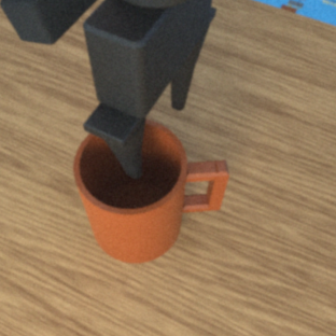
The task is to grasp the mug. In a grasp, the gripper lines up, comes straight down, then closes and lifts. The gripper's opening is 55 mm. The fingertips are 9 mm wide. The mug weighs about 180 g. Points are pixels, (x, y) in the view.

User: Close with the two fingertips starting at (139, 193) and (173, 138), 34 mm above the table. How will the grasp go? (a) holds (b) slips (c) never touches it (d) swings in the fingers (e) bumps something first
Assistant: a
